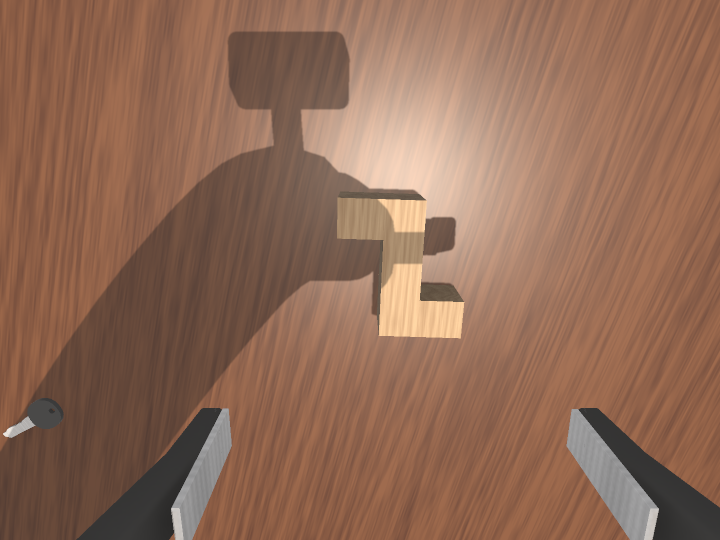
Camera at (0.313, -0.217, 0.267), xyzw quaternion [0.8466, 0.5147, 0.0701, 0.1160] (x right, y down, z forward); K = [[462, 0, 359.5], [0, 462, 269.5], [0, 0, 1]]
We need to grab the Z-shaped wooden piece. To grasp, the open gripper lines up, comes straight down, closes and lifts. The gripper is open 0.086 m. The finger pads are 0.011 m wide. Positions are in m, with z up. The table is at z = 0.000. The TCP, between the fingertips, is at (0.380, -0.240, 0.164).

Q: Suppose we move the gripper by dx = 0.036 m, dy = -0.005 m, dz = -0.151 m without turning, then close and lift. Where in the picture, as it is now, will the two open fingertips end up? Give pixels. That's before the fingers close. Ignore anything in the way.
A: (325, 324) and (470, 324)

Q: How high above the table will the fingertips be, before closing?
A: 0.013 m

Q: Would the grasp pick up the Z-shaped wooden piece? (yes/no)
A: yes

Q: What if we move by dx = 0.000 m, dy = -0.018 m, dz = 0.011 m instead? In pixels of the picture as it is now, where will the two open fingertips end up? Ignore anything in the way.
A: (154, 484) and (517, 484)
